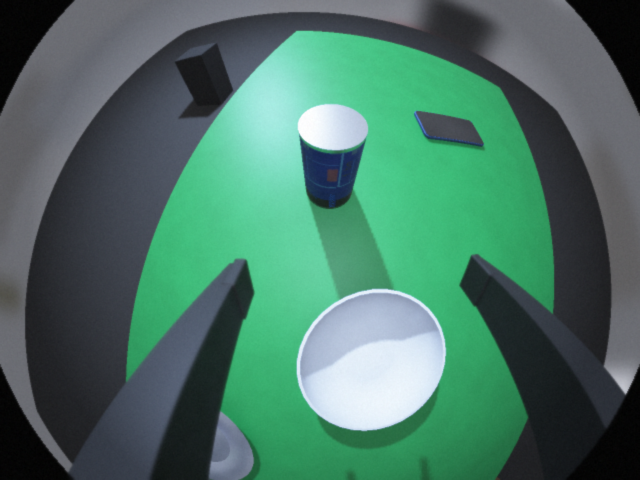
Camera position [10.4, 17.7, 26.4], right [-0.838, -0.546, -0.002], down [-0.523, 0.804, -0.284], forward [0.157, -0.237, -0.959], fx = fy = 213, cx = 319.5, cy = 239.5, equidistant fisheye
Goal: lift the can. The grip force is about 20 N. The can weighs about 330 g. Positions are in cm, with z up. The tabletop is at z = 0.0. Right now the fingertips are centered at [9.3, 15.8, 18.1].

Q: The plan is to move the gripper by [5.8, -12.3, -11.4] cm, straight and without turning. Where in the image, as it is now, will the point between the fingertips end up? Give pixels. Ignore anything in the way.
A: [354, 167]

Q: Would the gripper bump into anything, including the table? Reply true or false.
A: true
